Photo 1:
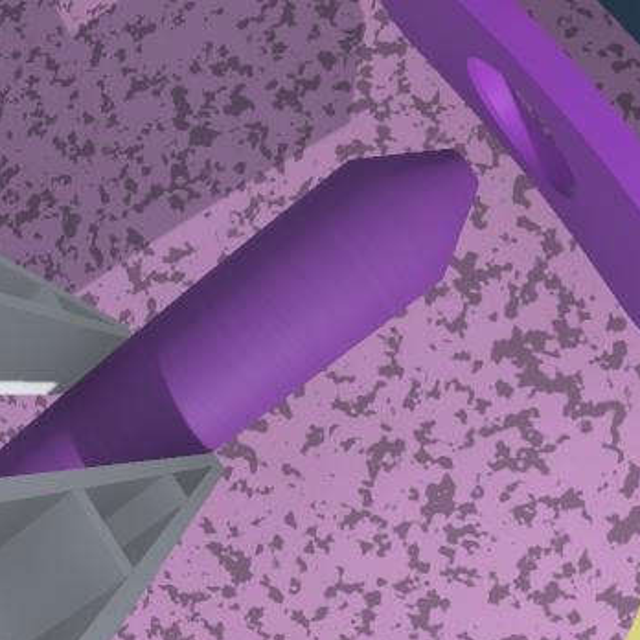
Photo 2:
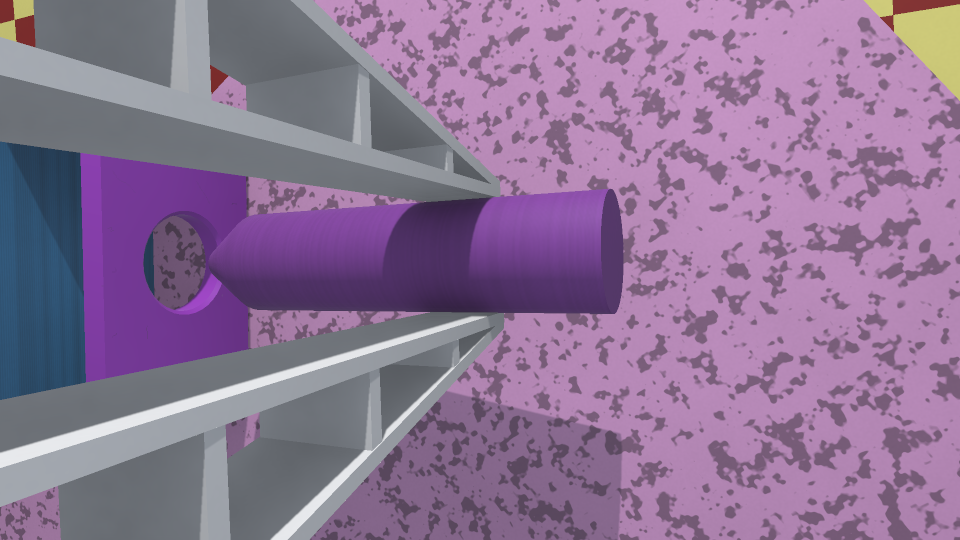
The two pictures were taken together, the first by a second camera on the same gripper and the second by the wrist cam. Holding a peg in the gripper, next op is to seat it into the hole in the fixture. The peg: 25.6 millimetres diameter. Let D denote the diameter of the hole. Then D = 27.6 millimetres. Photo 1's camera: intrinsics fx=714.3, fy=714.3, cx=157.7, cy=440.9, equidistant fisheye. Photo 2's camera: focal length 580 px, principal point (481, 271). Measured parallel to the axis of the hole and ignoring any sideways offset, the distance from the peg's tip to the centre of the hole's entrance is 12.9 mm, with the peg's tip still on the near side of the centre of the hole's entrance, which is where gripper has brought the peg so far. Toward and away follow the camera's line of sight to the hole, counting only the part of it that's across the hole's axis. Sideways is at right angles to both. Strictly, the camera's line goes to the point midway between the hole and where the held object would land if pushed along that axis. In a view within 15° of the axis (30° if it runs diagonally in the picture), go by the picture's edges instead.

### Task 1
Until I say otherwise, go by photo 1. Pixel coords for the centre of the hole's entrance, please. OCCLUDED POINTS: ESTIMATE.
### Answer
(521, 128)

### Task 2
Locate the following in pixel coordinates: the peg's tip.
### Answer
(464, 166)

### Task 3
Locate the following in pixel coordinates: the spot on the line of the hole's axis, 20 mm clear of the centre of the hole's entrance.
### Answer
(433, 193)

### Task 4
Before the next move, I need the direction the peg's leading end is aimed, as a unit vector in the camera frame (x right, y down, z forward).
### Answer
[0.75, -0.57, -0.34]

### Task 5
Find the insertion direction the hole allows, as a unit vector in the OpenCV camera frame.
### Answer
[0.73, -0.54, -0.43]

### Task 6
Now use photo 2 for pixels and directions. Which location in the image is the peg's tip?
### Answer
(220, 263)

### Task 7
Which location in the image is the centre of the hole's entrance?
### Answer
(187, 262)

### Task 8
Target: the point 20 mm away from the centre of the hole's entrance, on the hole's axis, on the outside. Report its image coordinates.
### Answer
(245, 263)

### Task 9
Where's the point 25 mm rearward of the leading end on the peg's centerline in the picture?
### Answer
(291, 261)

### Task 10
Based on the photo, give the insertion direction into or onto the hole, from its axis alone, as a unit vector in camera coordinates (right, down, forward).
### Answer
[-0.95, -0.01, 0.30]

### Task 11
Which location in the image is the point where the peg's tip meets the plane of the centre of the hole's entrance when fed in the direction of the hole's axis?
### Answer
(182, 263)

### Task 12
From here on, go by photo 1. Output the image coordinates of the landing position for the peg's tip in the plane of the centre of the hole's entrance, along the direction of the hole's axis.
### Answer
(521, 124)

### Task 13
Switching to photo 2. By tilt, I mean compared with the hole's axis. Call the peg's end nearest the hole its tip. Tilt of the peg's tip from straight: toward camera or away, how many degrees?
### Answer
Away, 5°

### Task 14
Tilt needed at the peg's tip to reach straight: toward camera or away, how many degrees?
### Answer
Toward, 5°

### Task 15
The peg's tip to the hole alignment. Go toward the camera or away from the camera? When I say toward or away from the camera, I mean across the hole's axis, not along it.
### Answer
Away

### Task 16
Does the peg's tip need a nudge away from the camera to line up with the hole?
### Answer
Yes

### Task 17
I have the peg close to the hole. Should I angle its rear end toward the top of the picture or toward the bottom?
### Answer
Bottom
